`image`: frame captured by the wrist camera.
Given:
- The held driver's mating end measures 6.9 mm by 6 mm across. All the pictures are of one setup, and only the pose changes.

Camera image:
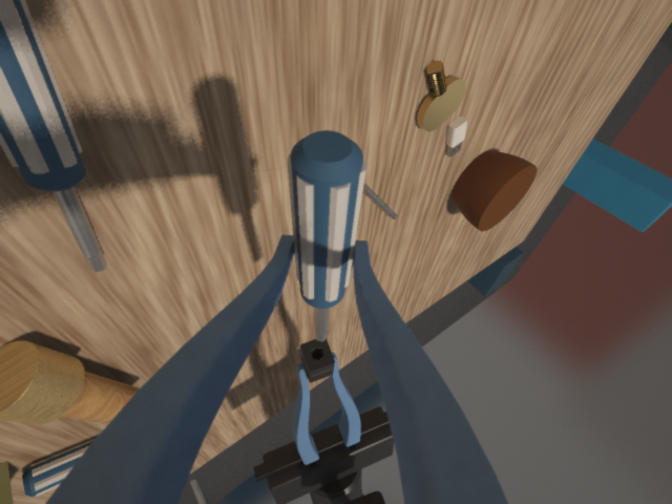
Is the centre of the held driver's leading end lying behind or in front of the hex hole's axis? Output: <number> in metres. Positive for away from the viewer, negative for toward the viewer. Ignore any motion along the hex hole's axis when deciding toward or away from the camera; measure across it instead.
-0.001

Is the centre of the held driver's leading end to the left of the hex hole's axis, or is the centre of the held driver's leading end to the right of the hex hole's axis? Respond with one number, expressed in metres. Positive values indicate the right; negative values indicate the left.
0.002

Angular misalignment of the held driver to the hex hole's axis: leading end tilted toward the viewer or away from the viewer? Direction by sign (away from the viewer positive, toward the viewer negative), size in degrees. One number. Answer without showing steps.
0

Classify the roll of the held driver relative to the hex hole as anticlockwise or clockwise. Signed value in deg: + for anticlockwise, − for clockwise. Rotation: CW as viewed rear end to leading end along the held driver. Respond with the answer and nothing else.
-6

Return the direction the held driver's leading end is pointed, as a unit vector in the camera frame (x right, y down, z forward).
[-0.05, 0.58, 0.81]

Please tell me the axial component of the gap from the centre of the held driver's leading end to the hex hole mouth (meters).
0.029 m

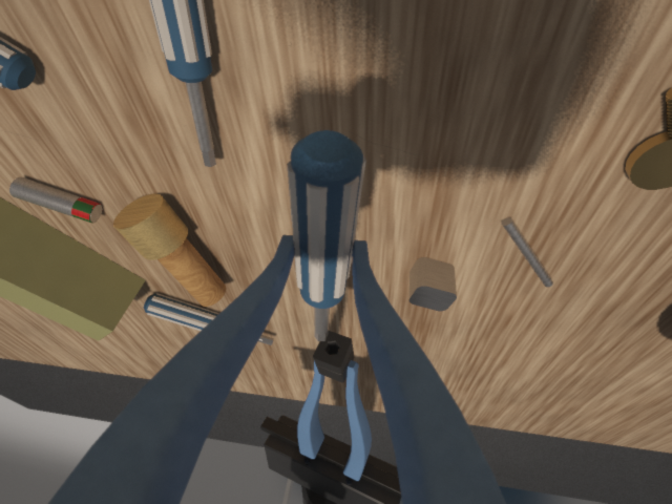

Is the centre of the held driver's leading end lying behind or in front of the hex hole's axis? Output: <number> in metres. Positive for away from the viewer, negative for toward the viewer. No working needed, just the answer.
0.004

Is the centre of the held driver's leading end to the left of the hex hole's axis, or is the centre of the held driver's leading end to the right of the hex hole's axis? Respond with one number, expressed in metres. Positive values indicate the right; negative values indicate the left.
-0.004

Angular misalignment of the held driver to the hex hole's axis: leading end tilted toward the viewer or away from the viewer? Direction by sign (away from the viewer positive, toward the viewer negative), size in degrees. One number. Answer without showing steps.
5

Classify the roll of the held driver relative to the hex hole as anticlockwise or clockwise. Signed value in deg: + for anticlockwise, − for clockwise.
0

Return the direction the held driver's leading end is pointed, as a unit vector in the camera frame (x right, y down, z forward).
[-0.05, 0.58, 0.81]

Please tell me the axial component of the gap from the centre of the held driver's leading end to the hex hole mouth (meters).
0.010 m

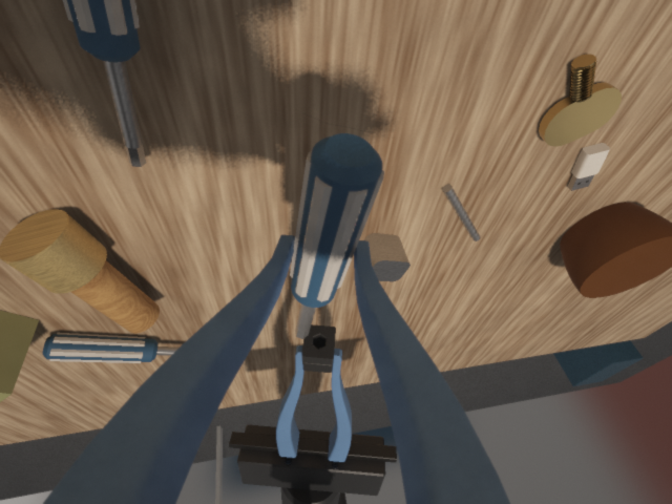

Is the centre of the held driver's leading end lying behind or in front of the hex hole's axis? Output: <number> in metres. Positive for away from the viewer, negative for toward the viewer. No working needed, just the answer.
0.004

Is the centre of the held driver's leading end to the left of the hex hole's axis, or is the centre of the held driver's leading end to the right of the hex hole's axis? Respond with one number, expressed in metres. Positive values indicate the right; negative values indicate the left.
-0.009

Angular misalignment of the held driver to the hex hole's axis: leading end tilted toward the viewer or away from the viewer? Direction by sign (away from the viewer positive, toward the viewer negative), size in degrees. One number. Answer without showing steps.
1

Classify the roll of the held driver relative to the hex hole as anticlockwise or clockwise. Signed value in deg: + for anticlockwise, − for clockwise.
17

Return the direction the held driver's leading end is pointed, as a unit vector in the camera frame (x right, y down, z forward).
[-0.18, 0.56, 0.81]

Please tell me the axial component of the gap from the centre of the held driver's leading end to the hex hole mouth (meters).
0.001 m

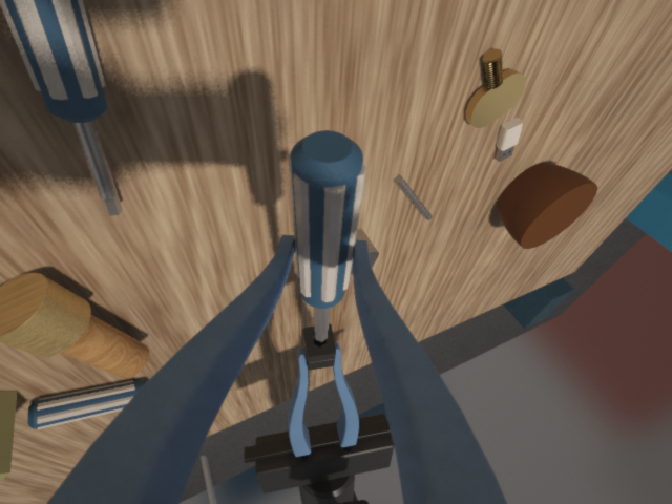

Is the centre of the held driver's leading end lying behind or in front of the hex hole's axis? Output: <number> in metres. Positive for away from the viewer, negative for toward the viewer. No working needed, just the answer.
-0.004

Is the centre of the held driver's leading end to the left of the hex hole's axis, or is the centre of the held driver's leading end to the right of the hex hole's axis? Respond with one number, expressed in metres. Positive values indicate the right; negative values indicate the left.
0.001

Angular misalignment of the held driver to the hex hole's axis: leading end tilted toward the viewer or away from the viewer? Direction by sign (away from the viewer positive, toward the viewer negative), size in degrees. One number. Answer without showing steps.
0

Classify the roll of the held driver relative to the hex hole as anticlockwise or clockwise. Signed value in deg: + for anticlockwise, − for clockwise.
-4

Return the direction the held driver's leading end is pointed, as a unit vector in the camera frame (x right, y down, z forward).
[-0.05, 0.58, 0.81]

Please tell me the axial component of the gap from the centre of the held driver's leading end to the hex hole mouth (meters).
0.015 m

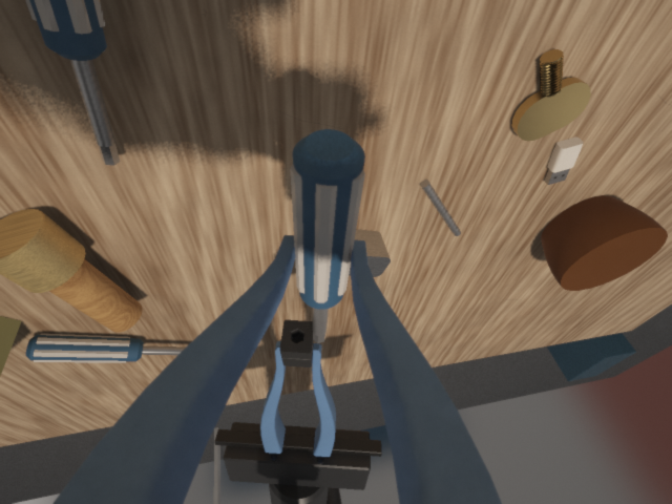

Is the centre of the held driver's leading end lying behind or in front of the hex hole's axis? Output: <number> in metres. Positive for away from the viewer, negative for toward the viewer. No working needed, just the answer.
-0.002

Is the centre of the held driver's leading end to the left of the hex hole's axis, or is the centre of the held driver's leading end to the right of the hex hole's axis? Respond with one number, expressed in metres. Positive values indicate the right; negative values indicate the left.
0.011

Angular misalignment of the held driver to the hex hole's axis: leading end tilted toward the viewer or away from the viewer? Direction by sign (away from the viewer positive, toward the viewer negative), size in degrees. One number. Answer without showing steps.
-1

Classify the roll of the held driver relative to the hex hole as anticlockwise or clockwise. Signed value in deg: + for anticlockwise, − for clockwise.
-7

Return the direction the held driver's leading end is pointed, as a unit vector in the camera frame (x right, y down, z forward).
[-0.06, 0.59, 0.81]

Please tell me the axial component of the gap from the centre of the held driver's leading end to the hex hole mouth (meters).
0.002 m

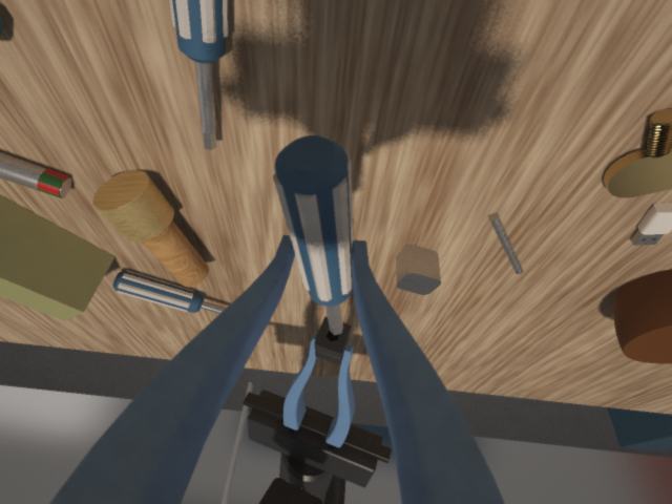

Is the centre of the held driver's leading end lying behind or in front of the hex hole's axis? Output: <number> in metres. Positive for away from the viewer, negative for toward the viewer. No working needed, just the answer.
-0.002

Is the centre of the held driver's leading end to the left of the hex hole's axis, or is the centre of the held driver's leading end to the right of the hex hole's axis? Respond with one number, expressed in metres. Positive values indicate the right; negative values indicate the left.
0.002

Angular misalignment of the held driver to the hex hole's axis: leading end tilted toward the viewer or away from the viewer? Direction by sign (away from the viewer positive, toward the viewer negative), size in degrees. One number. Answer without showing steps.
0

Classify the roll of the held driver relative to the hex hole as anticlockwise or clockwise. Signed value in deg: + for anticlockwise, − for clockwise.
3

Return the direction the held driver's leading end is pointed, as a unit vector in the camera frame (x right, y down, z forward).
[0.06, 0.54, 0.84]

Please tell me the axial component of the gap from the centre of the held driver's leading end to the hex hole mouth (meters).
0.013 m

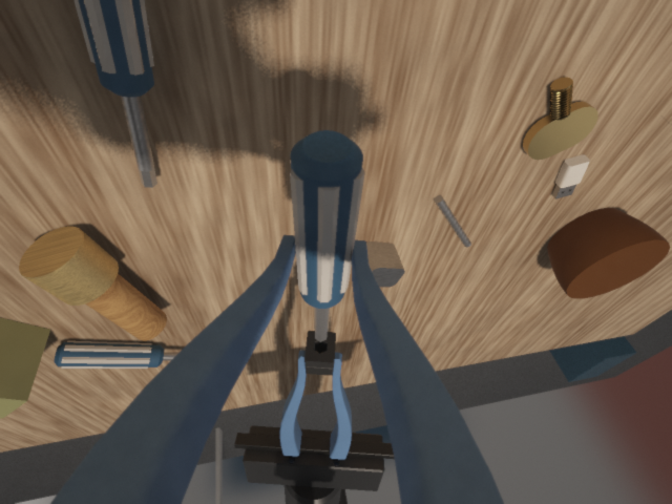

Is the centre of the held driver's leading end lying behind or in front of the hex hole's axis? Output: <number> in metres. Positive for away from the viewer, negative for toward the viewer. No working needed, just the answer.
0.000

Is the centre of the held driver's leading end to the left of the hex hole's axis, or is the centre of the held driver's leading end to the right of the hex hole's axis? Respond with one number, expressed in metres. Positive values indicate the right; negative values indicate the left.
0.000

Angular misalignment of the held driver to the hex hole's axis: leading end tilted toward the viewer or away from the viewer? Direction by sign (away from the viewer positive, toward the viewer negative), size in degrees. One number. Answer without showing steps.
0

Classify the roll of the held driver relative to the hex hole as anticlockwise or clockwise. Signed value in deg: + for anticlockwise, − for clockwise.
0

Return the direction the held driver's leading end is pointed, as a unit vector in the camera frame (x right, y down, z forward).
[-0.05, 0.58, 0.81]

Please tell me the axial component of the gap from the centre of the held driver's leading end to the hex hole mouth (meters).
0.014 m
